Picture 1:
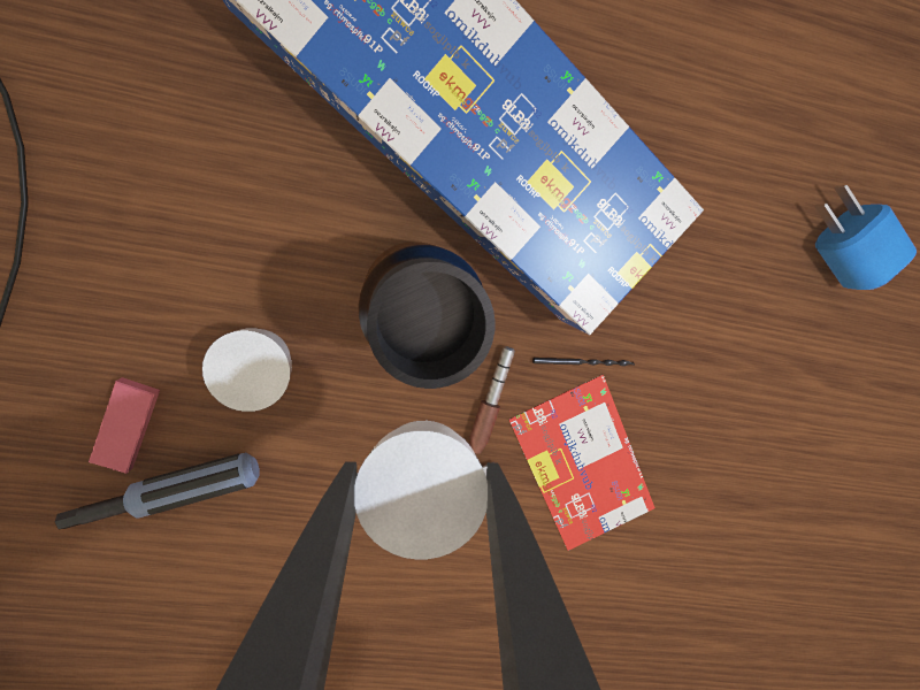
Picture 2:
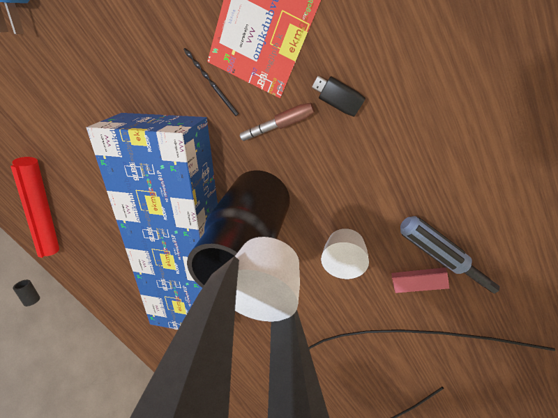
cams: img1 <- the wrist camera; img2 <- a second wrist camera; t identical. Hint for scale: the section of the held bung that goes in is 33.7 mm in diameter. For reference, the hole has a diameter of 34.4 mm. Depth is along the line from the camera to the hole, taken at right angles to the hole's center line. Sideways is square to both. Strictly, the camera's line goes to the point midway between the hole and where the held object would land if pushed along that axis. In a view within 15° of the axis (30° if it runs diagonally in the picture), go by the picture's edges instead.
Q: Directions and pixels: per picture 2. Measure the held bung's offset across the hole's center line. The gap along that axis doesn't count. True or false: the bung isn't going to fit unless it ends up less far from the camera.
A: False
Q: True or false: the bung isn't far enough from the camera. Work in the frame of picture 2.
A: True
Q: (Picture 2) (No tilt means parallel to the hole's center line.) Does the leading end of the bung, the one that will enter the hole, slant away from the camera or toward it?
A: toward
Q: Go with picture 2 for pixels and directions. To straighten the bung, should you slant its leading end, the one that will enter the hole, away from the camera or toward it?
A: away
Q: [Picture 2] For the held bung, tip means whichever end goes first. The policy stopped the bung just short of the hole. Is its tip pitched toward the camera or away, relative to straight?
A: Its tip is pitched toward the camera.
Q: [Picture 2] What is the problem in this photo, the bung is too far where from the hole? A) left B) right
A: B
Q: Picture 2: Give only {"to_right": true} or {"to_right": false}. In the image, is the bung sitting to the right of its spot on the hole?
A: {"to_right": true}
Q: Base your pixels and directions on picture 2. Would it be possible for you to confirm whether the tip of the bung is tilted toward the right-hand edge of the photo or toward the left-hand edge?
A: It is tilted toward the left-hand edge.
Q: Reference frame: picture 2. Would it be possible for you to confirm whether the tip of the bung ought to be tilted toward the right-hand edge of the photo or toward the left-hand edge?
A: It ought to be tilted toward the right-hand edge.
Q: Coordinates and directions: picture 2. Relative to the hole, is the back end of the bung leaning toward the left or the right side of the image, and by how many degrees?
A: Toward the right side, 3 degrees
